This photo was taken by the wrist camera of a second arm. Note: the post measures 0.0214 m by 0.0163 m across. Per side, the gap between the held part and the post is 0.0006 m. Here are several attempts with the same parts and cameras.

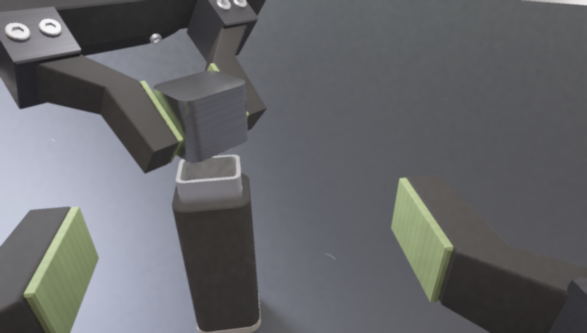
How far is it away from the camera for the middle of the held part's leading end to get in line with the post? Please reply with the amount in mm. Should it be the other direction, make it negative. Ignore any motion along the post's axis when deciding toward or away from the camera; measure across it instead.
-2.5
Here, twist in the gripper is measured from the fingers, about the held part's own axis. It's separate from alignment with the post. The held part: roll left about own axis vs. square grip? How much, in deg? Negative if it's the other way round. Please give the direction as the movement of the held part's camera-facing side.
0
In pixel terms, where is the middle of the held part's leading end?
(206, 142)

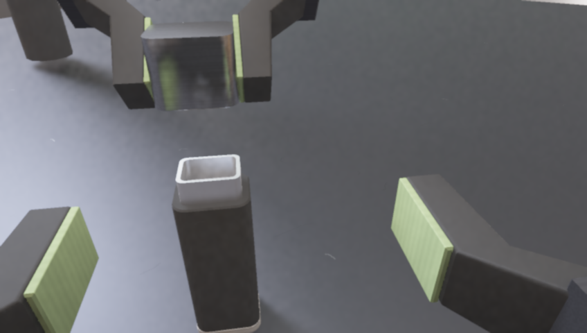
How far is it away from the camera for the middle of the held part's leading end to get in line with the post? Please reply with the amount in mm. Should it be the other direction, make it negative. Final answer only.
0.0
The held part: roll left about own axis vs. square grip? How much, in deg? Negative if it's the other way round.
0
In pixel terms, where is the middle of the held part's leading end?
(199, 97)

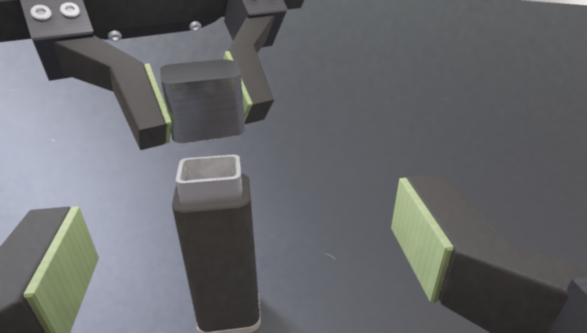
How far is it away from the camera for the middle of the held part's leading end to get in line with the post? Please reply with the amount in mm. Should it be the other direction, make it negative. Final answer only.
-9.1
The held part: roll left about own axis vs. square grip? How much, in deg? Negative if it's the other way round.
14
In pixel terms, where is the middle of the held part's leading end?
(207, 127)
